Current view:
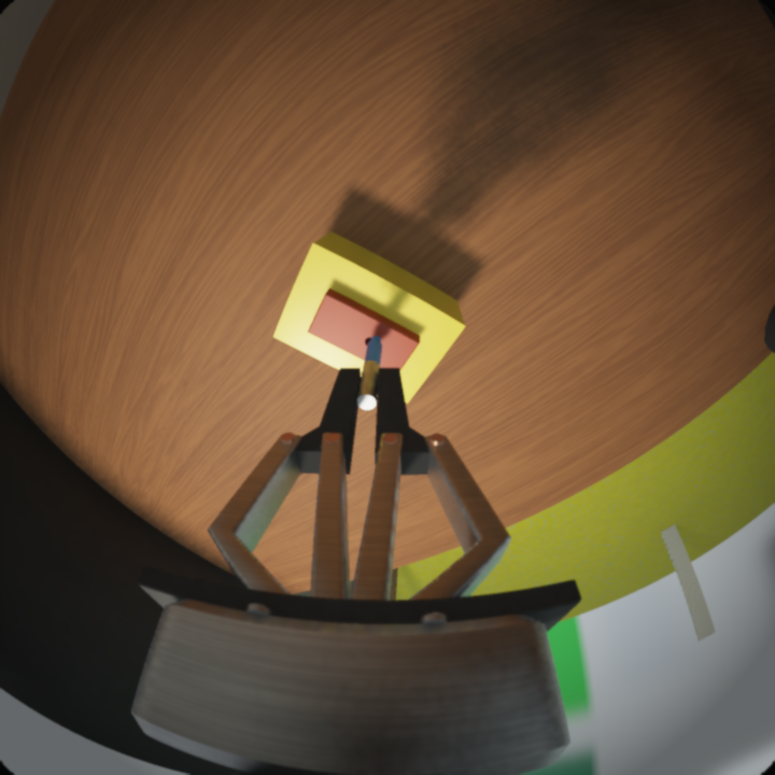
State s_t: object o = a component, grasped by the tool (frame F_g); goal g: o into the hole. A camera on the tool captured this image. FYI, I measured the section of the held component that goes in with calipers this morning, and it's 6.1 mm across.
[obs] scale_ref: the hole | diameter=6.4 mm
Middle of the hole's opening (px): x=370, y=342

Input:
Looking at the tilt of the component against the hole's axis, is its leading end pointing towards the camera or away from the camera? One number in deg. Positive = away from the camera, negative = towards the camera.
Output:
2

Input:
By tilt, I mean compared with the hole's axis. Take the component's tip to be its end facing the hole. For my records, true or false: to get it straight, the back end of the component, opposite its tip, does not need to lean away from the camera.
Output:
False
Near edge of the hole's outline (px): x=371, y=337
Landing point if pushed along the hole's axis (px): x=375, y=340
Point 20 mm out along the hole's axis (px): x=365, y=359
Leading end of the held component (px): x=375, y=340

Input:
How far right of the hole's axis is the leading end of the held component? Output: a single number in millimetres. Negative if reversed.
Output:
2.9

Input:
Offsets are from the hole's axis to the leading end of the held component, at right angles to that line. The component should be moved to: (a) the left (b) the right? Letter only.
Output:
a
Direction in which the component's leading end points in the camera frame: [0.04, -0.55, 0.83]

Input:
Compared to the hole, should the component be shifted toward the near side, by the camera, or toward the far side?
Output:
Toward the far side, 2.2 mm.

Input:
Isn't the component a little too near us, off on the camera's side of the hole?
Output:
Yes
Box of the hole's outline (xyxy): [364, 337, 375, 347]

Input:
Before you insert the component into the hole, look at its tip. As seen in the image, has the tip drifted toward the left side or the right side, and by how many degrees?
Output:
The left side, 2 degrees
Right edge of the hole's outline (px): x=375, y=343
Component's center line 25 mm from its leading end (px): x=372, y=361
